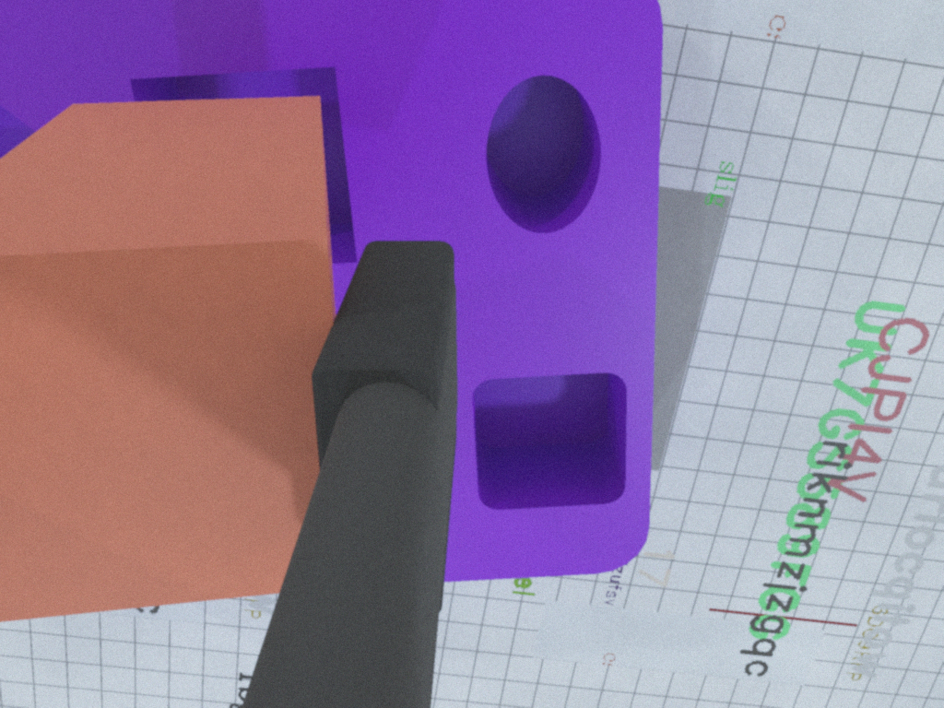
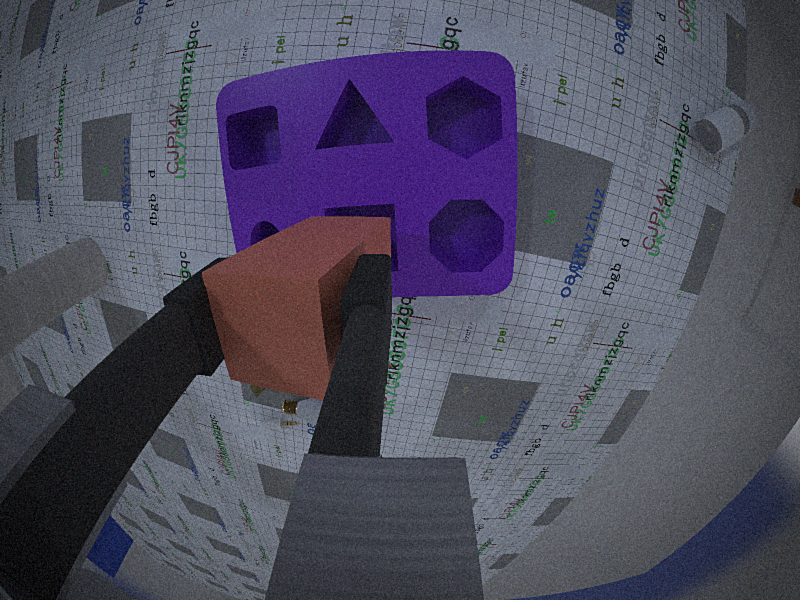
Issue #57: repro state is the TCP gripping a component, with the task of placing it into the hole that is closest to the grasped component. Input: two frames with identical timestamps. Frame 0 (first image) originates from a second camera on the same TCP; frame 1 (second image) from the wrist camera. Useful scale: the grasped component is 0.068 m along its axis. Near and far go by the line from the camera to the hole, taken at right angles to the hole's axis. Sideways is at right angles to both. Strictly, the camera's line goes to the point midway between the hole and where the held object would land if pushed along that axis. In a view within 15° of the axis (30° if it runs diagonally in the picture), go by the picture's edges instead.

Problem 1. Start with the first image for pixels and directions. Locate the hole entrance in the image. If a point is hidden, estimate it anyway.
(248, 174)
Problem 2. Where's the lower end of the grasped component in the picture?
(213, 216)
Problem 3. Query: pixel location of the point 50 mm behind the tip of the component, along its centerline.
(167, 354)
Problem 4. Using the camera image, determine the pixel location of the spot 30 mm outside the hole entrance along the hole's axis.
(206, 224)
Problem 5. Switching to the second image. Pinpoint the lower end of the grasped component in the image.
(351, 256)
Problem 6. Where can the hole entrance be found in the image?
(361, 240)
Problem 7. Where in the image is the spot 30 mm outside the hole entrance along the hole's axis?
(349, 259)
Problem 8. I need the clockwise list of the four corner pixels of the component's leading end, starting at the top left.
(312, 216), (390, 217), (391, 296), (318, 290)
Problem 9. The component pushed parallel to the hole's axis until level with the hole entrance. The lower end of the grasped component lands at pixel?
(361, 240)
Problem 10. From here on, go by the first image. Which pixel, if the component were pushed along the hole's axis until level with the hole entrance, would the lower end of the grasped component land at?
(248, 174)
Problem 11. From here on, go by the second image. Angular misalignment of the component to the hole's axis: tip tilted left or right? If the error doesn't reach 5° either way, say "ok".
right
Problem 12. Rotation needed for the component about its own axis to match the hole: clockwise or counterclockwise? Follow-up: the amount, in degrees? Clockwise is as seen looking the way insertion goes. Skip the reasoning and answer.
counterclockwise, 3°
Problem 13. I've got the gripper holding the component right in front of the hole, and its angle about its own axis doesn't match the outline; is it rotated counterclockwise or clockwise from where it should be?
It's rotated 3° clockwise from where it should be.
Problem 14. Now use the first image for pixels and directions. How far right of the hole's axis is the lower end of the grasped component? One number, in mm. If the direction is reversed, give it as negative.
0.0
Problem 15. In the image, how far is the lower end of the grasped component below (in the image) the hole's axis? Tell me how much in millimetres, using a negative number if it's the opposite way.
0.0
